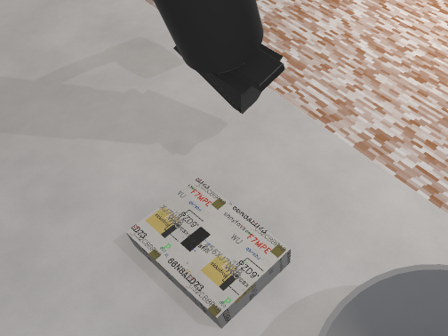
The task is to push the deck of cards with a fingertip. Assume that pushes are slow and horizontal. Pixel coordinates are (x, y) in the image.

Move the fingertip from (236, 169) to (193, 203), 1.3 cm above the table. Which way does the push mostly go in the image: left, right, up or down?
left

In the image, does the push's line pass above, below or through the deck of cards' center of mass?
Above it

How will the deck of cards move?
It slides, and turns counterclockwise by about 20° (seen from above).
